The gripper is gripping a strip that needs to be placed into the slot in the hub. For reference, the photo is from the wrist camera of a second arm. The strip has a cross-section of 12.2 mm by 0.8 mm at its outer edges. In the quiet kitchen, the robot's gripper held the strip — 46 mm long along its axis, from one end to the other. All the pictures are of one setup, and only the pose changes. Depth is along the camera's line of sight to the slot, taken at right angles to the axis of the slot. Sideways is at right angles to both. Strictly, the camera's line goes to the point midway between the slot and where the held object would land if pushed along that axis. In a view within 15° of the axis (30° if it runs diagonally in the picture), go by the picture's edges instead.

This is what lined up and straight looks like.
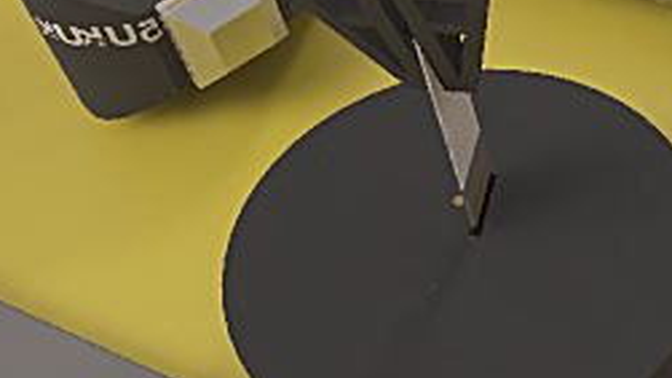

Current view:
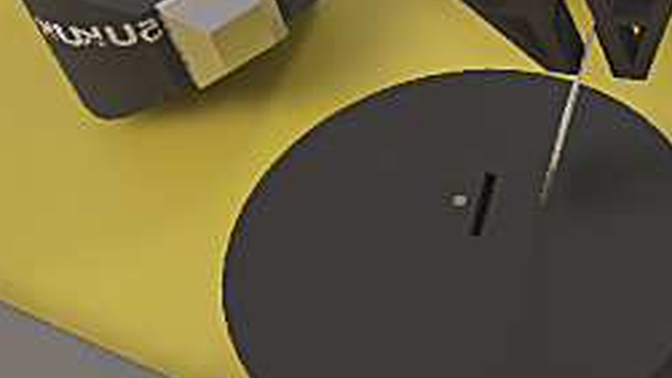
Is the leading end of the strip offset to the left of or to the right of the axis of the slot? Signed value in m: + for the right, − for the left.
+0.0115
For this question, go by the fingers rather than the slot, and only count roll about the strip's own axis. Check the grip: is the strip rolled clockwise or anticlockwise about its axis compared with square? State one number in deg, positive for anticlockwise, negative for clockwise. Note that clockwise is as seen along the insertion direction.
+0.3
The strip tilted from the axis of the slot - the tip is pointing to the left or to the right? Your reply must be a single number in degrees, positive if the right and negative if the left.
-17.2
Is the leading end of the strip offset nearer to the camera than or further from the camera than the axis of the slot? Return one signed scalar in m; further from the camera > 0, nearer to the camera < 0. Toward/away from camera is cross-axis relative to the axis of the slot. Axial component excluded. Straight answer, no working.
+0.0002
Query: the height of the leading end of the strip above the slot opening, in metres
0.0029

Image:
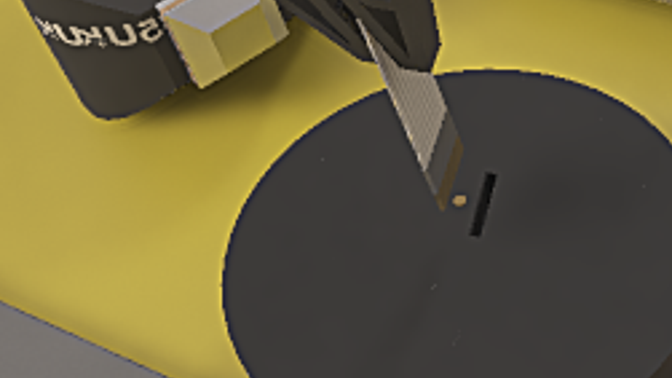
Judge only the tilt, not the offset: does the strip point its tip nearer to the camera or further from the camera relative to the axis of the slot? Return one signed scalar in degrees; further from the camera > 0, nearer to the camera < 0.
-1.3
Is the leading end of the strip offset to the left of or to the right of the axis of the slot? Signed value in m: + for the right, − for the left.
-0.0036
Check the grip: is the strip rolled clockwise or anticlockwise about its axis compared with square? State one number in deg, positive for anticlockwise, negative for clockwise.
+7.8
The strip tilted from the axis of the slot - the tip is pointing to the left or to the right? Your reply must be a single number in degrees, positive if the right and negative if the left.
+3.3
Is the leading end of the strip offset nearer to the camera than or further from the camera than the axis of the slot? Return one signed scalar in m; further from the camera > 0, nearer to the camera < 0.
-0.0020
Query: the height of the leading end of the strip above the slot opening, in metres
0.0104

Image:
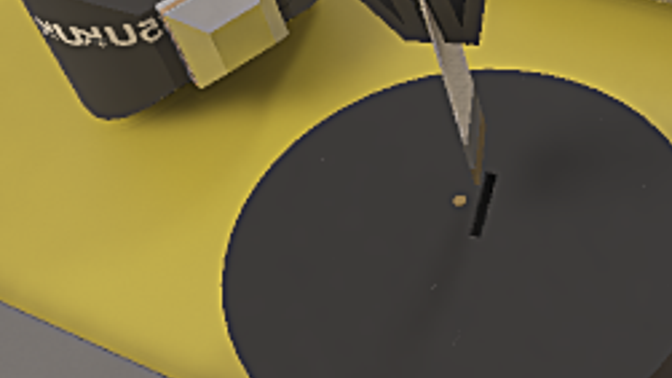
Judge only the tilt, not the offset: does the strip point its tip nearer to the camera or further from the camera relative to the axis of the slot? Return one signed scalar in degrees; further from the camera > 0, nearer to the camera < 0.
+0.1
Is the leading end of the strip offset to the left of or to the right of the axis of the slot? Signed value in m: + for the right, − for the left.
+0.0017
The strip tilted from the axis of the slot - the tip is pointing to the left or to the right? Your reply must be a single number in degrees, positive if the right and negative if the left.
+0.1
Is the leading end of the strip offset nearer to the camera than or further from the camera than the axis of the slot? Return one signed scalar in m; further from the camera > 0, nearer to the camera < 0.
+0.0036
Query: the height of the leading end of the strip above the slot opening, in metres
0.0078

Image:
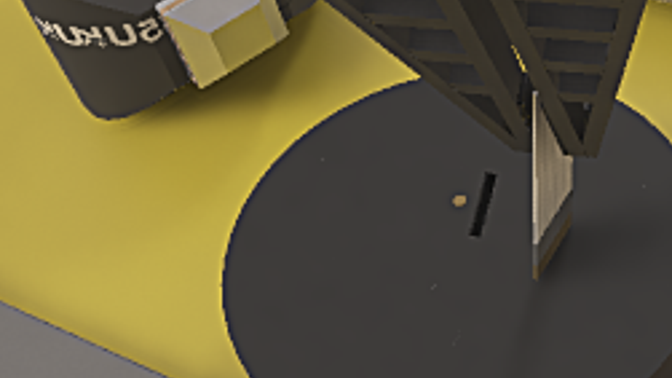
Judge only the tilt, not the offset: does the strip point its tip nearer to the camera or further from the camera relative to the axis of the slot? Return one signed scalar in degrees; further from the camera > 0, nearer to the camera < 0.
+4.0
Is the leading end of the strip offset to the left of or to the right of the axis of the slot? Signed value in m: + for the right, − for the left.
+0.0085
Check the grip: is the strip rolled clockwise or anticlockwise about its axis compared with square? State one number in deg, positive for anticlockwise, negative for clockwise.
-15.8
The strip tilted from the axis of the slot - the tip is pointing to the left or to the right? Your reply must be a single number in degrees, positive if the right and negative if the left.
-8.0
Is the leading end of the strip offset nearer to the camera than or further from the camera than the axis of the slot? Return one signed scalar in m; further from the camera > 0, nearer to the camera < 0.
-0.0132
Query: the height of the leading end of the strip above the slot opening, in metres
0.0006

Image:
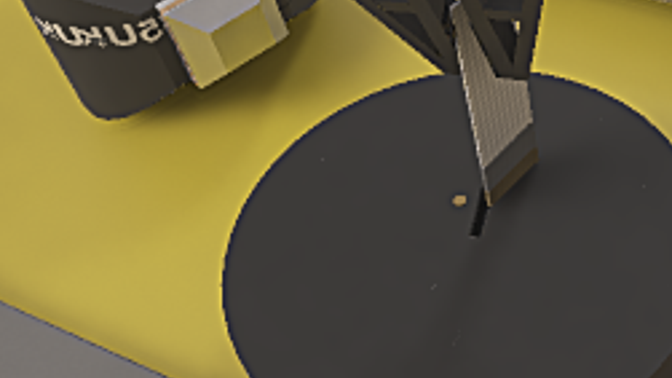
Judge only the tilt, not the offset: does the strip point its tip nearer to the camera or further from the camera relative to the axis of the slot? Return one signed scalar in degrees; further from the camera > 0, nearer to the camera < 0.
+1.5
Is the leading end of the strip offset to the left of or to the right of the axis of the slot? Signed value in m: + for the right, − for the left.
+0.0056
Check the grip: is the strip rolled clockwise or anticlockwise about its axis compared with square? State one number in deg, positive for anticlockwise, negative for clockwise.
-28.4
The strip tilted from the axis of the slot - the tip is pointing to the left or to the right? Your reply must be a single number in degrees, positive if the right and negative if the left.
-3.1
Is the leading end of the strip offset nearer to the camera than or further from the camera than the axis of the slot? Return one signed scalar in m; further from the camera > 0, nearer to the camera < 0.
+0.0025
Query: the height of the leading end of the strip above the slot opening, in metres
0.0003

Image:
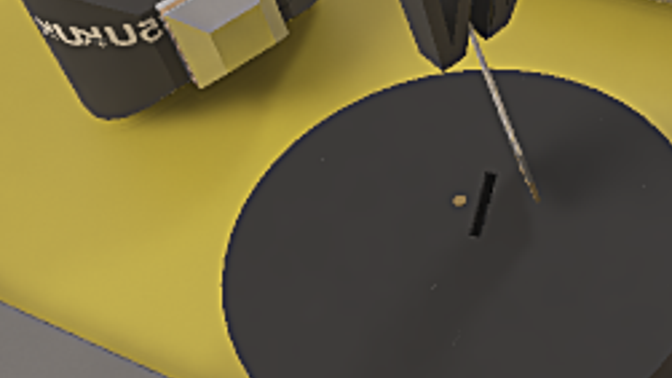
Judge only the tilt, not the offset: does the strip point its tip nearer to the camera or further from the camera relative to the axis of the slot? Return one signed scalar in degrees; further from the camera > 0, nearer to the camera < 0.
-14.5
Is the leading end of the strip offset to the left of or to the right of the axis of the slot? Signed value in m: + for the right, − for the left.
+0.0080
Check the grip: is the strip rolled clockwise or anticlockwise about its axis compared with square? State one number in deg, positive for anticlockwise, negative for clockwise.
-31.2
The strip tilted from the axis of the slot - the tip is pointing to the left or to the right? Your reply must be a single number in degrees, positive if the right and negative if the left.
+5.2
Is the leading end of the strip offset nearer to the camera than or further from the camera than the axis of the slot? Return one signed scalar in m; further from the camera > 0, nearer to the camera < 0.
+0.0002
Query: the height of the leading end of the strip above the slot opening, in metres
0.0025

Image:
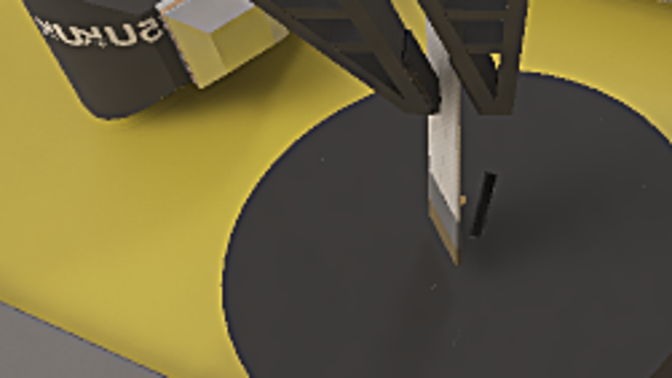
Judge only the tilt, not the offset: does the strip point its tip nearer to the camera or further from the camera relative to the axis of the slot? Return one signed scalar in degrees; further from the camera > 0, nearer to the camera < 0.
-5.2
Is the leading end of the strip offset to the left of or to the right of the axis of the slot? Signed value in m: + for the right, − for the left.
-0.0076
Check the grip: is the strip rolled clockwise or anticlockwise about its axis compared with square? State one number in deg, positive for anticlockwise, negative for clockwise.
+30.5
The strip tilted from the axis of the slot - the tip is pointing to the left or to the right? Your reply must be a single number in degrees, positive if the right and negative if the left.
-12.2
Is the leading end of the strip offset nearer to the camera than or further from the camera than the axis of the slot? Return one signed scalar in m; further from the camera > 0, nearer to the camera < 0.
-0.0072
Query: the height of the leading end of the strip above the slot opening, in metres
0.0029
